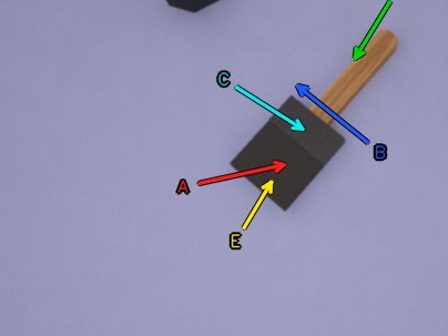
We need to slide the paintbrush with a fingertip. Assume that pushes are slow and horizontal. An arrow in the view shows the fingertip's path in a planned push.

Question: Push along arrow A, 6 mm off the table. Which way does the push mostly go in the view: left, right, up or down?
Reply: right

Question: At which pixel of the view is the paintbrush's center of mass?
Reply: (312, 125)

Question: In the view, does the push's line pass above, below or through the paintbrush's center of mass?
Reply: Below it

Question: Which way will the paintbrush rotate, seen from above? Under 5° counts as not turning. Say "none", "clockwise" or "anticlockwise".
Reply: anticlockwise
